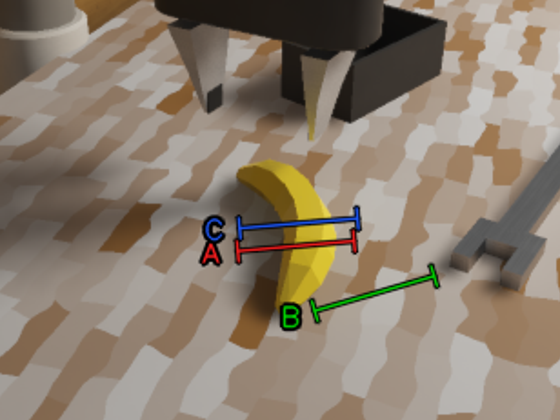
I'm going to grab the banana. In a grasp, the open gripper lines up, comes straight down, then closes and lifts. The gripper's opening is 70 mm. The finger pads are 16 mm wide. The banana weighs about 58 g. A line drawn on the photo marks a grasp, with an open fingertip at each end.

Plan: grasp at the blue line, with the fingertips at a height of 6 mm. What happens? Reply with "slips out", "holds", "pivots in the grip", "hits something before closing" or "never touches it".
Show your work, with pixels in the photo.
Open fingertips: [239, 228] and [357, 218]
Way in: clear.
The fingers overlap it by 19 mm from their tips.
Width at the pads: 30 mm
Once gripped, the pads press on it head-on.
Weight: about 58 g
Center of mass: [295, 219], 6 mm horizontally from the middle of where it's gripped
The pads can hold that.
Answer: holds
